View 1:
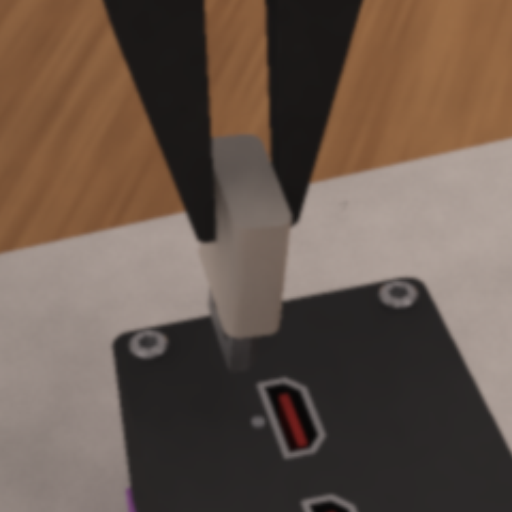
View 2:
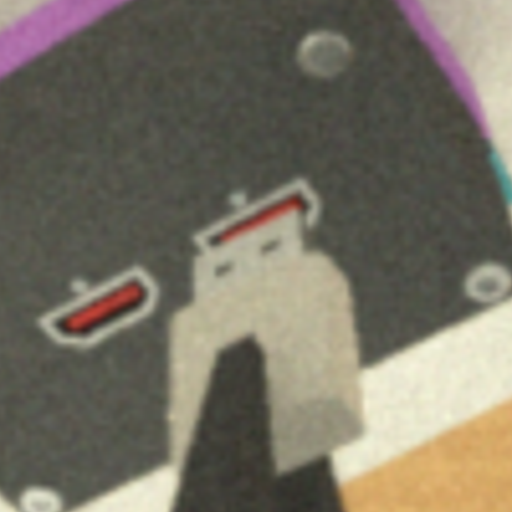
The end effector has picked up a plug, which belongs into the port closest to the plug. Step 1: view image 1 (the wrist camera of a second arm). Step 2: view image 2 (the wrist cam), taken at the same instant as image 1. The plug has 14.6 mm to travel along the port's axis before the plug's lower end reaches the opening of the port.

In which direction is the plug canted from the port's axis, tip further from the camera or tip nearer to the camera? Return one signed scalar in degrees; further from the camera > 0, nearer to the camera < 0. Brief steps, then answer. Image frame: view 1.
If it were straight, the plug would be seen about 48° from end-on
It's seen about 47° from end-on
Its tail end leans 48 - 47 = 1° nearer to the camera, so its tip points further from the camera
Answer: 1
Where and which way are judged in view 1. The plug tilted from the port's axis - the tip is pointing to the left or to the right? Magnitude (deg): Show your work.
Tip at (233, 338)
20 mm back along its center line: (243, 230)
If it were straight, that would be at (227, 228)
The difference has a component of 15.5 px to the right
At about 7.38 px/mm, that's 15.5 / 7.38 = 2.1 mm
Its tail end leans asin(2.1 / 20) = 6° that way, so its tip points to the left
Answer: left, 6°
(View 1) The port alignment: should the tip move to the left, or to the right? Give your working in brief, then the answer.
Tip at (233, 338), port at (293, 415)
Gap along the axis ≈ 14.6 mm
Pushed straight in, it lands at (237, 410)
Its miss has a component of 55.5 px to the left
Scale that way ≈ 6.62 px/mm
Offset = 55.5 / 6.62 = 8.4 mm
Answer: right
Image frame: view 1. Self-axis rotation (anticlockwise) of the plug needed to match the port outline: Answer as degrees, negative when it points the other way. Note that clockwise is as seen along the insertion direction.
1
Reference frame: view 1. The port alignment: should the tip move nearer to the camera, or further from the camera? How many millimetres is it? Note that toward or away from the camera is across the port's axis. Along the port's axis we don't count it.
nearer, 1.7 mm
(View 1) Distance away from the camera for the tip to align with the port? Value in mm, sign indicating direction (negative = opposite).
-1.7
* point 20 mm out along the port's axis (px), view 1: (291, 315)
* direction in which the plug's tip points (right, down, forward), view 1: [-0.05, 0.65, 0.76]
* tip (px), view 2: (255, 244)
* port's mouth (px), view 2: (261, 227)
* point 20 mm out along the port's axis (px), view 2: (267, 332)
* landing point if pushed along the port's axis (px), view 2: (252, 172)
